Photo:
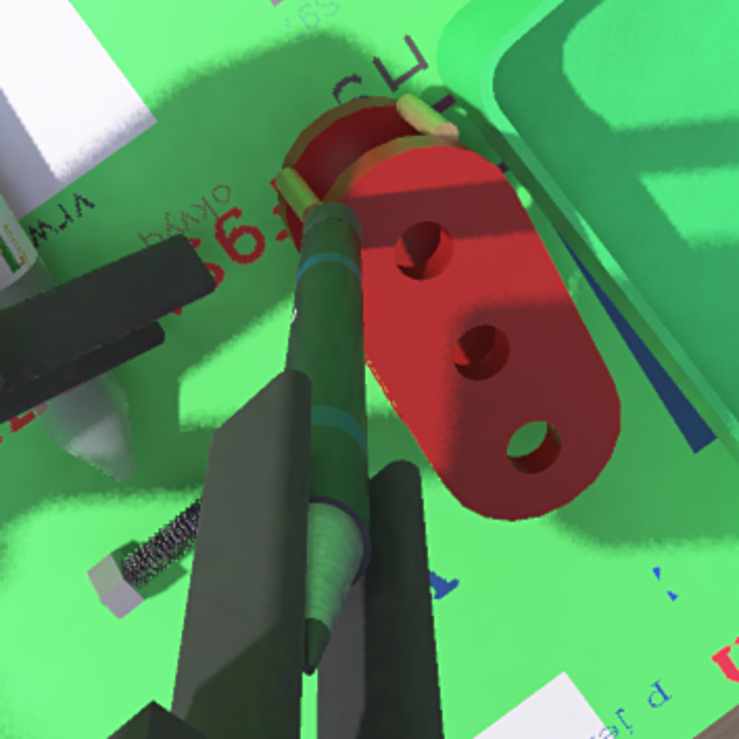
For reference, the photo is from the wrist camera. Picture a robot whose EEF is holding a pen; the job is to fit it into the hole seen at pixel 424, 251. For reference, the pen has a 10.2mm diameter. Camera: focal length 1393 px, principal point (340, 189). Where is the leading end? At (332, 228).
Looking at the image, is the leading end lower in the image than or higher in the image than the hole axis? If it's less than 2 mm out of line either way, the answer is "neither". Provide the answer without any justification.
Higher
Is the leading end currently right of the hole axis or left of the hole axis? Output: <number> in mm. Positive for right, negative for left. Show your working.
Leading end at (332, 228), hole at (424, 251)
Gap along the axis ≈ 1.3 mm
Pushed straight in, it lands at (330, 225)
Its miss has a component of 94.5 px left
Scale that way ≈ 5.26 px/mm
Offset = 94.5 / 5.26 = 18.0 mm
Answer: -18.0
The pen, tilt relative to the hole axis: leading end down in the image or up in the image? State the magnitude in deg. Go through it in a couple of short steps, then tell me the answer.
Leading end at (332, 228)
50 mm back along its center line: (328, 307)
If it were straight, that would be at (417, 336)
The difference has a component of 32.1 px up in the image
At about 6.33 px/mm, that's 32.1 / 6.33 = 5.1 mm
Its tail end leans asin(5.1 / 50) = 6° that way, so its leading end points down in the image
Answer: Down, 6°
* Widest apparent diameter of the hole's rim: 62 px
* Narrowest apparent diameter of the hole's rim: 55 px
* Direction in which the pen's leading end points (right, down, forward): [0.01, -0.20, 0.98]
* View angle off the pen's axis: 13°
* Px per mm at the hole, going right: 5.2
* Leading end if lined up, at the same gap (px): (426, 253)
